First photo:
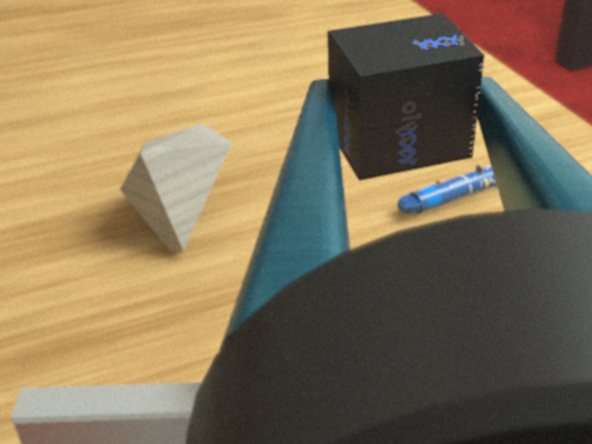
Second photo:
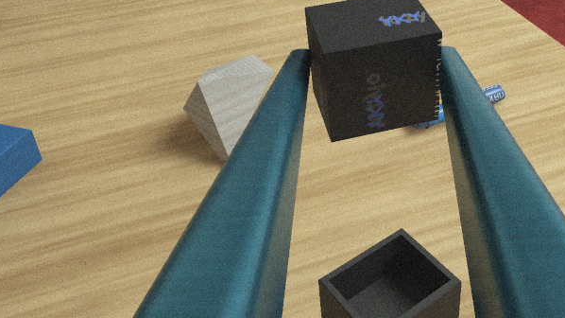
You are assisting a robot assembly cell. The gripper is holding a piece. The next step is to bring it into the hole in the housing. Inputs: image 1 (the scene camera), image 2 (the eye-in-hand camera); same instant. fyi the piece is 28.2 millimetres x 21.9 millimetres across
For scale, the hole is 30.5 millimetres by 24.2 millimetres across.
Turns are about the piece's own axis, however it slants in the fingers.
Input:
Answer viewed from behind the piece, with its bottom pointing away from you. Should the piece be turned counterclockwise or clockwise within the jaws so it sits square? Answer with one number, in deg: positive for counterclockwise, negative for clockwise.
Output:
-16
